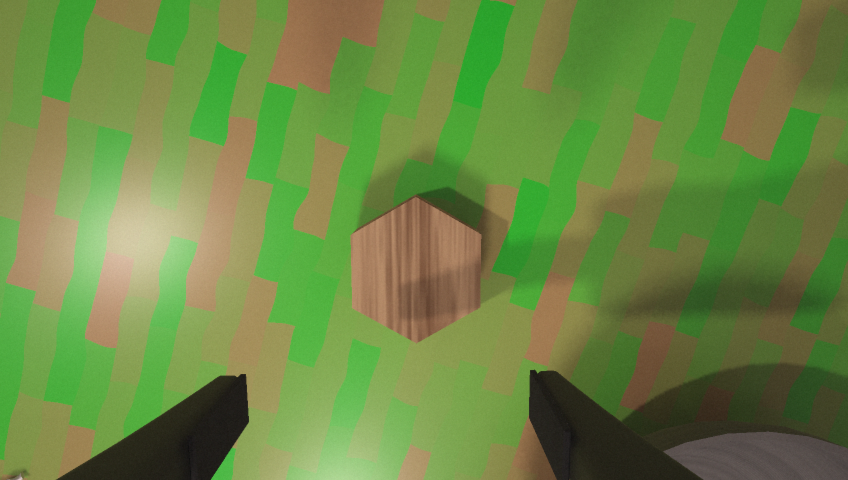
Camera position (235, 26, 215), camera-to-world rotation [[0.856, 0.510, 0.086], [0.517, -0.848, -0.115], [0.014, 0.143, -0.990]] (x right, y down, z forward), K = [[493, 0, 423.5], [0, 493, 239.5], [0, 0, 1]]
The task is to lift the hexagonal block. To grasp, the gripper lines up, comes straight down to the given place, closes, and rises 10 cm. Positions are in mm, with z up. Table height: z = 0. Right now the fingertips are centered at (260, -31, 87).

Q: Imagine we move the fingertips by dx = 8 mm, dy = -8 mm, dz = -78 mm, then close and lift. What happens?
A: A finger catches its edge, and pushes it aside.

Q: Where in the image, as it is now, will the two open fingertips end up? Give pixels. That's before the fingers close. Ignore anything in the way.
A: (317, 339) and (494, 337)

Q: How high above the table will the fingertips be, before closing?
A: 9 mm
